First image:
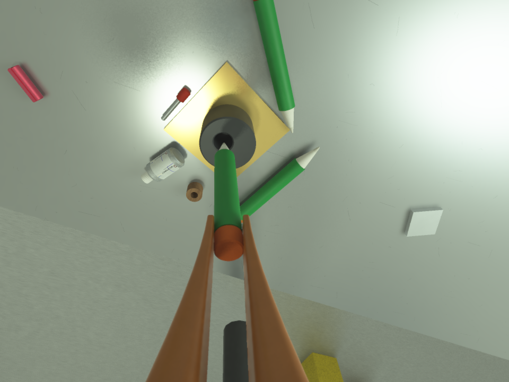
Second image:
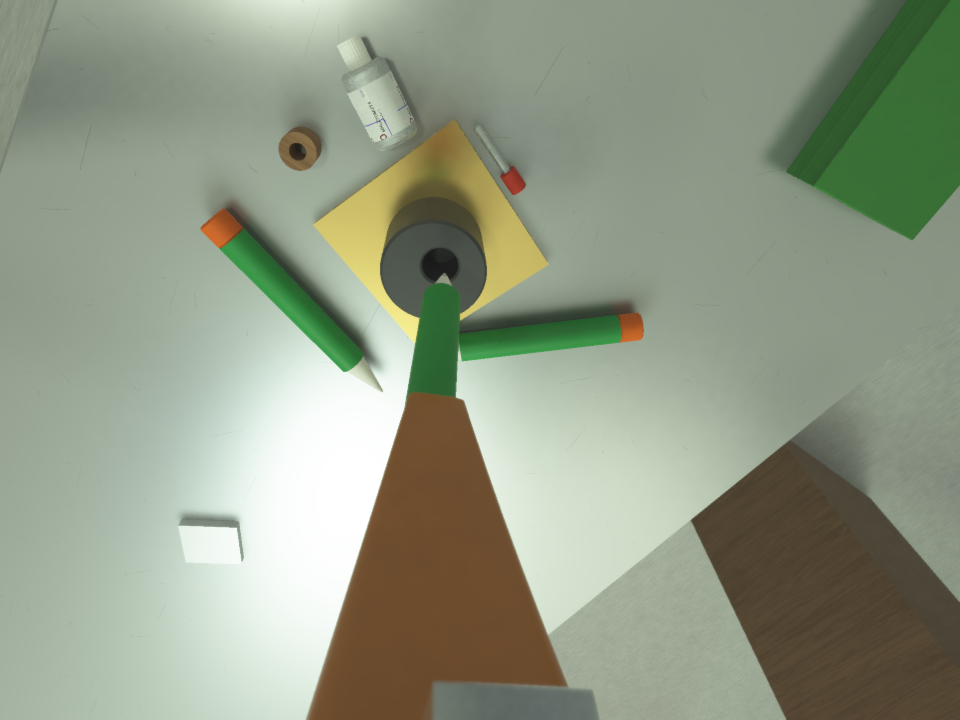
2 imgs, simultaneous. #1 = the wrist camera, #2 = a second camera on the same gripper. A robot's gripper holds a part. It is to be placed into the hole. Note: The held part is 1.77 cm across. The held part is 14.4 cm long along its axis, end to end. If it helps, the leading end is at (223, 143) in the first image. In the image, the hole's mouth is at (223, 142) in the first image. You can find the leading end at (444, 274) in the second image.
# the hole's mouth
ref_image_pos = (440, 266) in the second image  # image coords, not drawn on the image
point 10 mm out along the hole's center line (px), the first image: (222, 146)
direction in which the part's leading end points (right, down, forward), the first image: [-0.10, -0.58, 0.81]
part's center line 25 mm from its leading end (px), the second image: (442, 296)
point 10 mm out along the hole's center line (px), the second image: (440, 273)
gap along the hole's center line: 8.2 mm
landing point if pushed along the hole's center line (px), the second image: (444, 268)
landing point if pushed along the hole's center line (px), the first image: (223, 140)
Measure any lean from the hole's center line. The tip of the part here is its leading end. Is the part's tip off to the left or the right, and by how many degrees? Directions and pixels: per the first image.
The left, 2°
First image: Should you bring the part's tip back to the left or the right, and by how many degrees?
The right, 2°
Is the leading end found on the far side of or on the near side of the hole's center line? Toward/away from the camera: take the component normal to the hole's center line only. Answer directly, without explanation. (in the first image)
near side
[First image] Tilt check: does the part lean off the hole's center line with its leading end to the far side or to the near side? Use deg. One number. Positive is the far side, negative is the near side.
-3
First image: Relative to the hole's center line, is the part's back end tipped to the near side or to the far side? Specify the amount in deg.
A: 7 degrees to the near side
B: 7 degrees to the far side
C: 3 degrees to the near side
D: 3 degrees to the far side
D
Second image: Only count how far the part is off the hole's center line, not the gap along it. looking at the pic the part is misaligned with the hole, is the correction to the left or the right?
to the left
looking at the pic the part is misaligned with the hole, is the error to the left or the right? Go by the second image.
to the right
